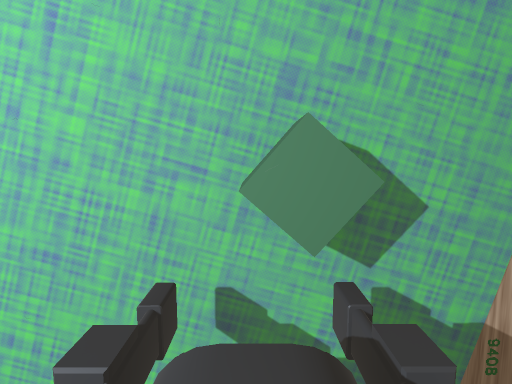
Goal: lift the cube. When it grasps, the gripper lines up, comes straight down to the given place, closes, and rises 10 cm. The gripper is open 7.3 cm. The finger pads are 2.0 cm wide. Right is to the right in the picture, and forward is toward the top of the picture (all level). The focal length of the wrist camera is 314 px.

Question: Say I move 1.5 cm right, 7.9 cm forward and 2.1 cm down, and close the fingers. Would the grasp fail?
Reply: Yes.

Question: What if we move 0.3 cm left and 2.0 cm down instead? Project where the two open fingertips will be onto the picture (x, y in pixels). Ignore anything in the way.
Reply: (180, 287) and (317, 287)

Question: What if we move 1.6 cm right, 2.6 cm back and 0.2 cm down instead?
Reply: (212, 355) and (363, 354)
